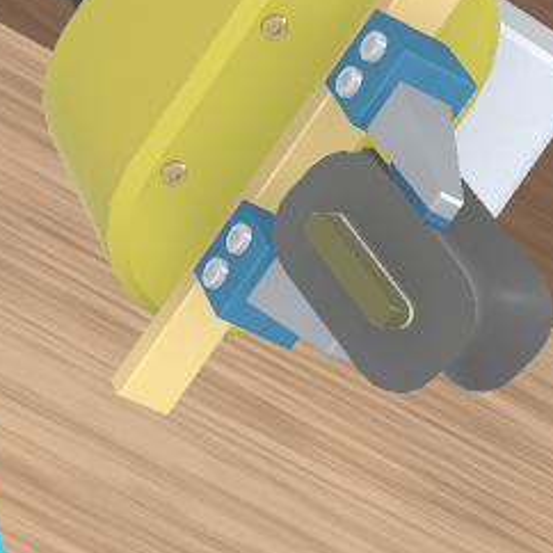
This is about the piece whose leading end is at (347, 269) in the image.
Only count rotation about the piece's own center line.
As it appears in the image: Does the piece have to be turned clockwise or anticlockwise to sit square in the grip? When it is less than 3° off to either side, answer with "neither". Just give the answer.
Anticlockwise
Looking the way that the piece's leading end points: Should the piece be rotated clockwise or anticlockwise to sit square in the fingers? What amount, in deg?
Clockwise, 9°
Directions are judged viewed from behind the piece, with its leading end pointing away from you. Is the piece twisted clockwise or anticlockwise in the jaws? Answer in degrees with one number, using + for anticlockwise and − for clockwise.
9
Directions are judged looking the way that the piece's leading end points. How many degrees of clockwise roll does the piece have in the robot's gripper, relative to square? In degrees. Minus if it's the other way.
-9
